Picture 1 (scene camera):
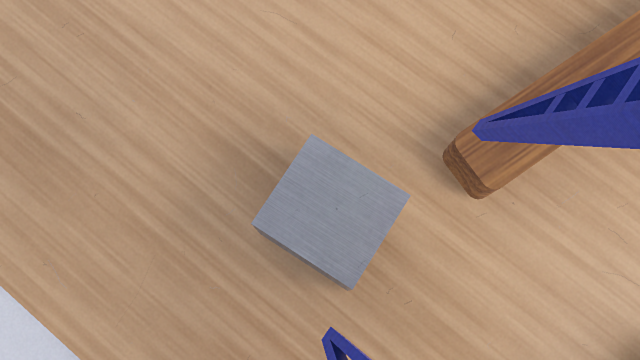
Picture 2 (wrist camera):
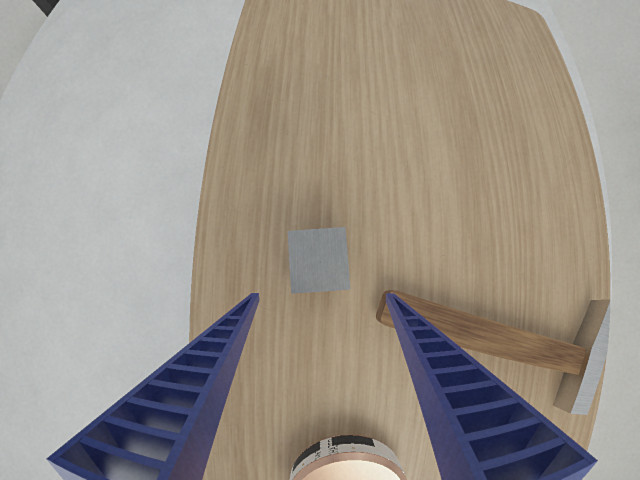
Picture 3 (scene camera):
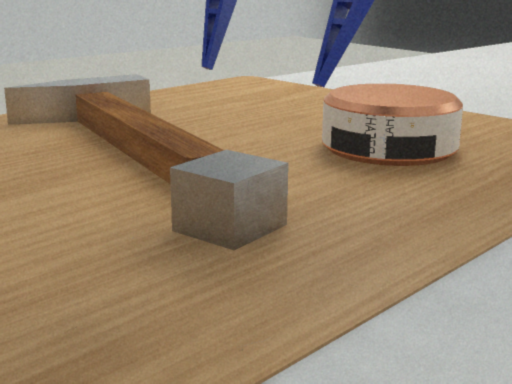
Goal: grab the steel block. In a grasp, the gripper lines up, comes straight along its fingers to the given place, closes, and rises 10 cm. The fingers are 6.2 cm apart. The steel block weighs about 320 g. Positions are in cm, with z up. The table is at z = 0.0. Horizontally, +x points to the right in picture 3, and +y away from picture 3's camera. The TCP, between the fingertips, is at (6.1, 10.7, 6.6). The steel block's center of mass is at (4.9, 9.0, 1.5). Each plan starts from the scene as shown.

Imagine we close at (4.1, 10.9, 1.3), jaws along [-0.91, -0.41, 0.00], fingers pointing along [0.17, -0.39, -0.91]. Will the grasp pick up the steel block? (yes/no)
no

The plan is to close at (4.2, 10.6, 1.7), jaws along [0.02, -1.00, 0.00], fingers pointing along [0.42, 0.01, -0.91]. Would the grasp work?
No.

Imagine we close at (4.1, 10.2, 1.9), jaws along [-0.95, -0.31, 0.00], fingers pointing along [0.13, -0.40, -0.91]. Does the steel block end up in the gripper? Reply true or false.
false

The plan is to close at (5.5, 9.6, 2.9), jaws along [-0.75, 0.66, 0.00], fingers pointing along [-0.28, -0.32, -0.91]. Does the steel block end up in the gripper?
Yes.

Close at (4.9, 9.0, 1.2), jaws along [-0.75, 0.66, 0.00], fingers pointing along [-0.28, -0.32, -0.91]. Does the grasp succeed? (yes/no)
yes

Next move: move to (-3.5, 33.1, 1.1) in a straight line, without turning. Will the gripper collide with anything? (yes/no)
yes

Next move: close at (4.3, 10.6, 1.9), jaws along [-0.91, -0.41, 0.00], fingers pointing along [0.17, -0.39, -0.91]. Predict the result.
It slips out as the fingers close.

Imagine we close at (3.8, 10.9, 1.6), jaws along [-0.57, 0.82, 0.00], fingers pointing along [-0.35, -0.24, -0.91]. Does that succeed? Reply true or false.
false

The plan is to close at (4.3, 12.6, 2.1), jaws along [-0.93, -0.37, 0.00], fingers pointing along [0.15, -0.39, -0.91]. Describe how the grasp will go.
The fingers miss it, and close on air.

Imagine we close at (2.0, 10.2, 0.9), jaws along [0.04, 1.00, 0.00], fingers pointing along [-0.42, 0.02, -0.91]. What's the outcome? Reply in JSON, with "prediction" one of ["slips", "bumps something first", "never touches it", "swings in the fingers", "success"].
{"prediction": "bumps something first"}
